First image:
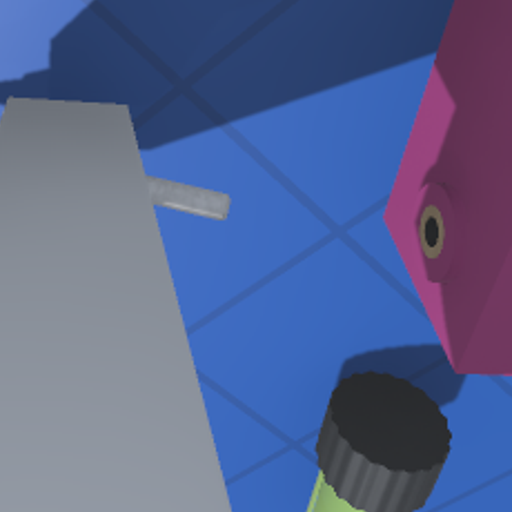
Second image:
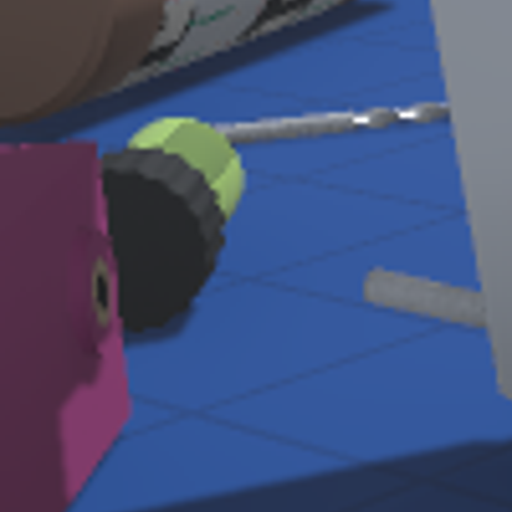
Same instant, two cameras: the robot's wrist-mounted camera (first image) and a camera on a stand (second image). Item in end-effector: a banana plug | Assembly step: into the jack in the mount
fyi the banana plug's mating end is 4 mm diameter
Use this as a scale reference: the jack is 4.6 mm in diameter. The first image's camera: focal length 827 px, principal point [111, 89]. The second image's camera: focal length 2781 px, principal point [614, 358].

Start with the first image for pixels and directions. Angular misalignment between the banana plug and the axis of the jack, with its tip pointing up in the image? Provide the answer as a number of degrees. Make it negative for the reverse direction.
-10
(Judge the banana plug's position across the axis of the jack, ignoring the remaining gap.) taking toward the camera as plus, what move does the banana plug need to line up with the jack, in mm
-1 mm
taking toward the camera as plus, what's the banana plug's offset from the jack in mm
+1 mm
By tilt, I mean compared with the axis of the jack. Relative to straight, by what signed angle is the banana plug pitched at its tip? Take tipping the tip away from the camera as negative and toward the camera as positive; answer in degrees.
+13°
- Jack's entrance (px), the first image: [431, 231]
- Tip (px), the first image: [228, 208]
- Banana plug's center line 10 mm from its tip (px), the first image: [162, 192]
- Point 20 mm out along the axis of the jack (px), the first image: [301, 224]
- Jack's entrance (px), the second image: [101, 291]
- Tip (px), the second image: [365, 283]
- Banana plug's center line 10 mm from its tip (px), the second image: [450, 303]
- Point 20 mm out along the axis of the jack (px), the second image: [272, 282]
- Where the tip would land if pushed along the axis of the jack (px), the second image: [97, 297]
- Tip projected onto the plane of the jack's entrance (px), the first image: [435, 220]
